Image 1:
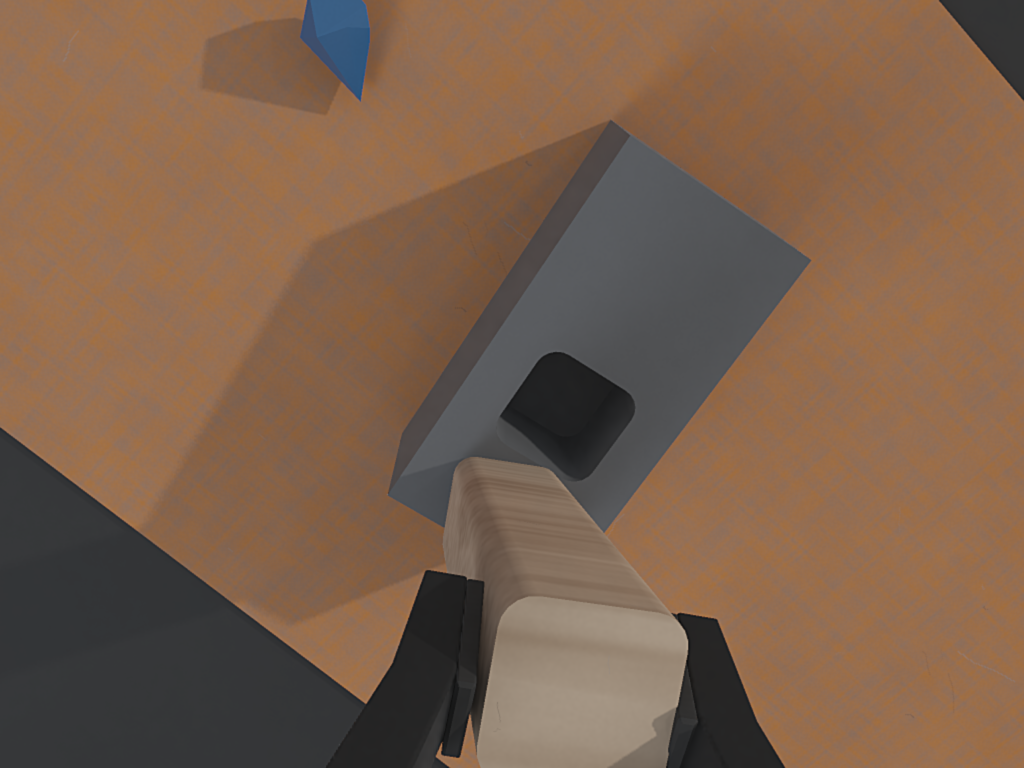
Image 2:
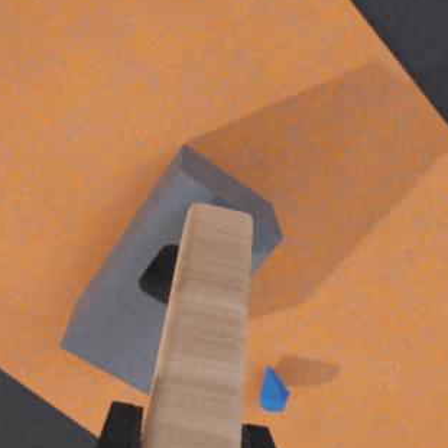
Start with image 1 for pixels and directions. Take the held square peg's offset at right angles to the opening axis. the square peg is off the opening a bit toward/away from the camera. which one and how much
away, 20 mm
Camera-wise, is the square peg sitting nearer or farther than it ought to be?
farther
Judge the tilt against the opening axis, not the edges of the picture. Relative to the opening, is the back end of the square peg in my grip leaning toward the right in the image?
Yes
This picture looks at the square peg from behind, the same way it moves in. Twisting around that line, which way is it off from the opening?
Counterclockwise.
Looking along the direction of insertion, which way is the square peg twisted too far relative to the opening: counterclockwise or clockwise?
counterclockwise
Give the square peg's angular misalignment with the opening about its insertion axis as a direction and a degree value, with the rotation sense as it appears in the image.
anticlockwise 23 deg
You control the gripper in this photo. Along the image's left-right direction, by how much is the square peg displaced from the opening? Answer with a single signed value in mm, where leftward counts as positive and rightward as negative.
+16 mm
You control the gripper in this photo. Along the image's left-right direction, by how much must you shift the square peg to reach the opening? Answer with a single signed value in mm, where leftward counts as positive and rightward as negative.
-16 mm
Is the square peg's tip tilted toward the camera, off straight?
No.
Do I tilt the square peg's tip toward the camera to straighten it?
Yes.
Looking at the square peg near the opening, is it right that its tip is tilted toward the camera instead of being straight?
No
